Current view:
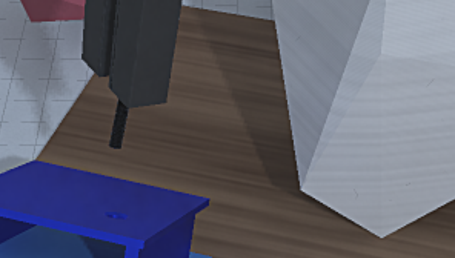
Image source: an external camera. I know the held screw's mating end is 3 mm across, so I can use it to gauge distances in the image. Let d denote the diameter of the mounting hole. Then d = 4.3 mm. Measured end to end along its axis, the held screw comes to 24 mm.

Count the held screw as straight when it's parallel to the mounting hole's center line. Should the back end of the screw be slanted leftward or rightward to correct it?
It should be slanted leftward.
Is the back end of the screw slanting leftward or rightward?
It slants rightward.
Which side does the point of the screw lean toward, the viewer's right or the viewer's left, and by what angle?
The viewer's left, 3°
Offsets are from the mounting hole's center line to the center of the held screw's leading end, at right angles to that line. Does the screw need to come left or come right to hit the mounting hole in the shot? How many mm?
Right, 2 mm
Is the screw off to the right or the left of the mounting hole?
It's off to the left.
